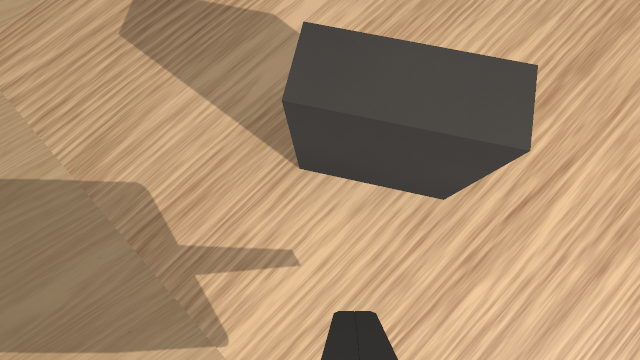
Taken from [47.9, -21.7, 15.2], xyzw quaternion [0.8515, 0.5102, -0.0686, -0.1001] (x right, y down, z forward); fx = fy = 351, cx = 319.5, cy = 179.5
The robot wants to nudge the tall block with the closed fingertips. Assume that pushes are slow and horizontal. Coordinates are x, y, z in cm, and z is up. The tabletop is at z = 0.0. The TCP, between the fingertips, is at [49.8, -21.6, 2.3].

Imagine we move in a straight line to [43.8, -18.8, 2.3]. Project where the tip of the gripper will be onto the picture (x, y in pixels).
[339, 135]

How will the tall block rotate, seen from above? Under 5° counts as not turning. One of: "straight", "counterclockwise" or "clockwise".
clockwise

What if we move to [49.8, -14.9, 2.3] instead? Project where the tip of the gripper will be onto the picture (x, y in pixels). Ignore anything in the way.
[513, 224]

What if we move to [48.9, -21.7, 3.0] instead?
[339, 293]

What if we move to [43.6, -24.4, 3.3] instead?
[199, 194]

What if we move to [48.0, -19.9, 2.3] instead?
[370, 245]

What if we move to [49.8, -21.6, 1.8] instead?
[353, 313]

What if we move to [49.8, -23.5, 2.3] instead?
[303, 343]
